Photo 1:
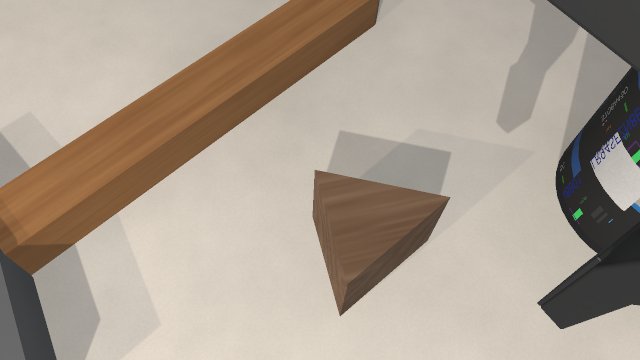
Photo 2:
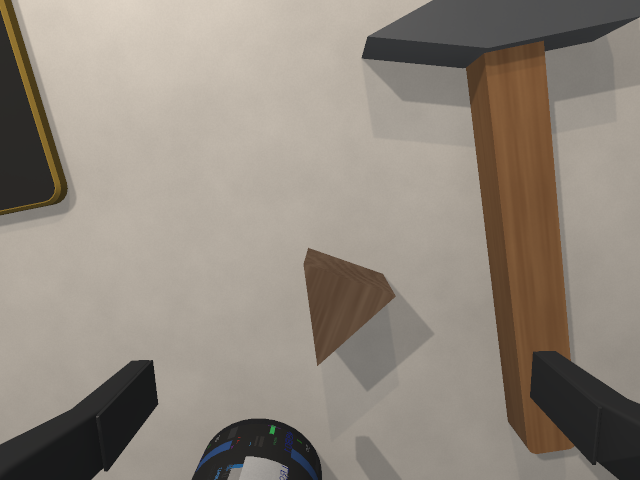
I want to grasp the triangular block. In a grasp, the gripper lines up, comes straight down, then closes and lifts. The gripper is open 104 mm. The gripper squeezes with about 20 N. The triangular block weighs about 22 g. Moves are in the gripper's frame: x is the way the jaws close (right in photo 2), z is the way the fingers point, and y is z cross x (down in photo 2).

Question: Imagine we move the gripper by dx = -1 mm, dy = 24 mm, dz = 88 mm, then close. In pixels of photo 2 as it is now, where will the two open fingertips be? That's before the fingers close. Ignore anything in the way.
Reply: (237, 331) and (434, 326)

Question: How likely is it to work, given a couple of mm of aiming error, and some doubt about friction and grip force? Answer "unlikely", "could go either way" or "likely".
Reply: could go either way

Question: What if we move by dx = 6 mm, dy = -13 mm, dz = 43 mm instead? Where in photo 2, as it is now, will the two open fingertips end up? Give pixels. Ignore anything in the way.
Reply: (218, 290) and (486, 283)

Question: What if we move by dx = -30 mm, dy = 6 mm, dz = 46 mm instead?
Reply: (139, 335) and (392, 329)

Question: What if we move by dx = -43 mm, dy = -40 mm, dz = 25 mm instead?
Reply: (51, 234) and (363, 224)
